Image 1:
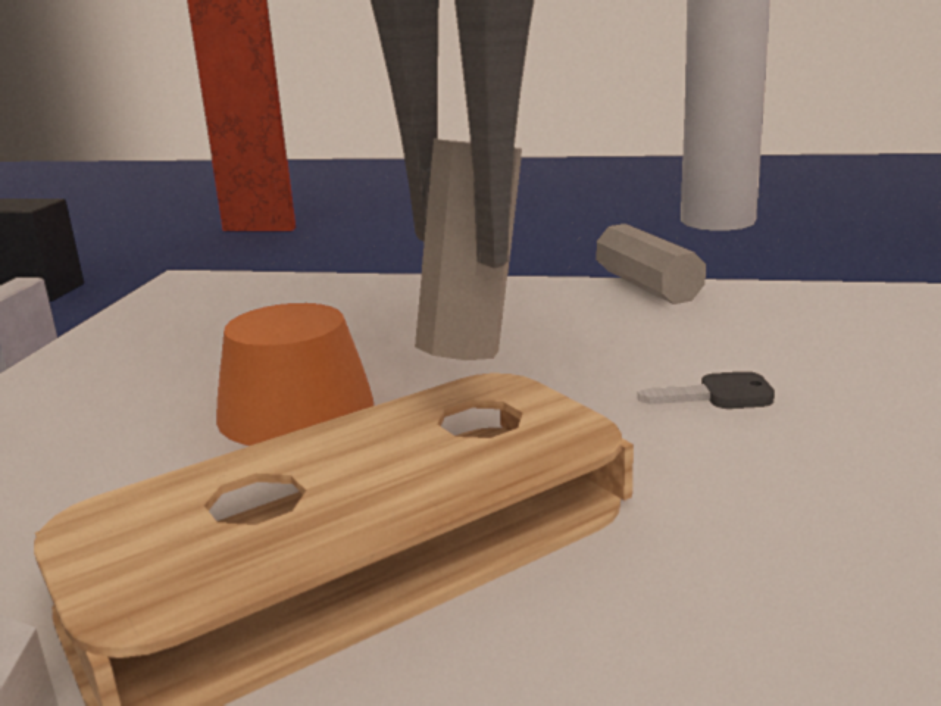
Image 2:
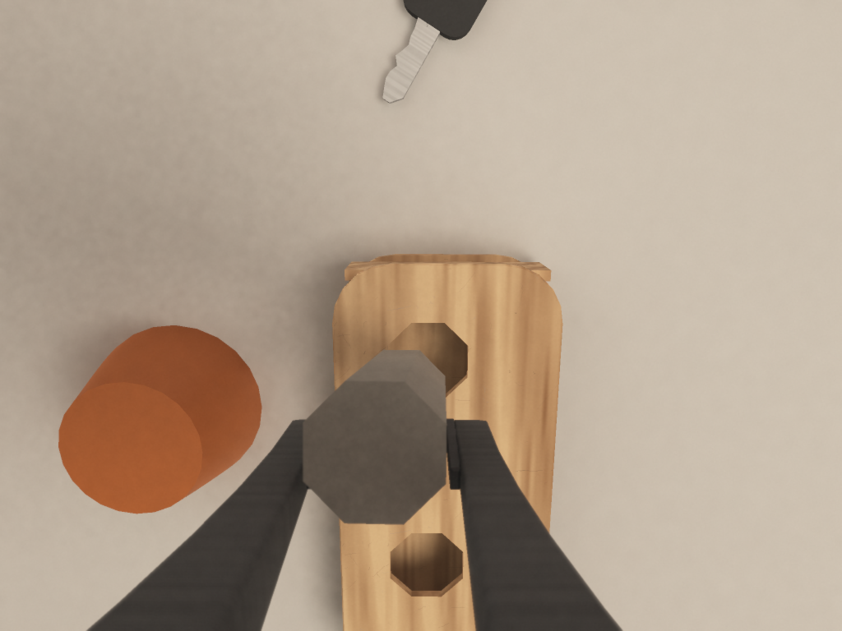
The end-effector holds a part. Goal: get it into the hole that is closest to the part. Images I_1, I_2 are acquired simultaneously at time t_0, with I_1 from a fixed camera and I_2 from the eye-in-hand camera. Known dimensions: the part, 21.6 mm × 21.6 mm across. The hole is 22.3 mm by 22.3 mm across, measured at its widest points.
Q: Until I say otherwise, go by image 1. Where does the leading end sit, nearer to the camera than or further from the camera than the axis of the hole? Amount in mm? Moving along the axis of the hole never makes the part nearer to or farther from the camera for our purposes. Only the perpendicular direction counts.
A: 4.6 mm further
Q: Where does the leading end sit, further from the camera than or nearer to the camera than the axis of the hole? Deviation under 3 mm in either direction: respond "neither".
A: further
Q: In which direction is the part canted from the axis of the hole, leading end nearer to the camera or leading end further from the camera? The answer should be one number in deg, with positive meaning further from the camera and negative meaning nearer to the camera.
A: -8.4
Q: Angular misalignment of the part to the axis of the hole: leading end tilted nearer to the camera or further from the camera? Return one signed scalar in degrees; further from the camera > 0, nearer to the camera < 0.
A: -8.4
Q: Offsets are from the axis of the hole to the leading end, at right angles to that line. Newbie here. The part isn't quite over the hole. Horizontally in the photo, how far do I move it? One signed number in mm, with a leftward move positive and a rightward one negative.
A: -5.3 mm
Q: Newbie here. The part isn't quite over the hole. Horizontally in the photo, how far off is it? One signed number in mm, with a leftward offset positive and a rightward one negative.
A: +5.3 mm
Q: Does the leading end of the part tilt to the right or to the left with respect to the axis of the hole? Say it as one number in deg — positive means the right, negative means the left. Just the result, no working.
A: -8.9
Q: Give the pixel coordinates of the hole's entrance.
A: (480, 418)
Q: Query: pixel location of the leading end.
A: (457, 349)
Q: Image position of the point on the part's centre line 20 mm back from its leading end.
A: (464, 276)
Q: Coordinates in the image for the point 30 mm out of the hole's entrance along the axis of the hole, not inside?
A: (475, 316)
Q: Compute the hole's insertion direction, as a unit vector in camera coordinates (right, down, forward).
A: [0.05, 0.92, 0.39]
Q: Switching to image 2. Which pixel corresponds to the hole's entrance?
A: (427, 361)
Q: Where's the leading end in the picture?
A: (401, 393)
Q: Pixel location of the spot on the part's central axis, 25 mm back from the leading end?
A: (392, 413)
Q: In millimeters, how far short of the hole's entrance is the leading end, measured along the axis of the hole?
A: 19.0 mm
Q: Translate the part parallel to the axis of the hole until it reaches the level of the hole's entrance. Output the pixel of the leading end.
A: (403, 368)
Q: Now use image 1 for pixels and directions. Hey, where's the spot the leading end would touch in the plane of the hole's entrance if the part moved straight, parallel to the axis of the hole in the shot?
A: (460, 412)
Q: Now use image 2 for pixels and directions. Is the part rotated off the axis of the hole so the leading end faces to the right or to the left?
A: right
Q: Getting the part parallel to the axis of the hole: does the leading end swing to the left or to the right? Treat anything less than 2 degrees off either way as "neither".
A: left
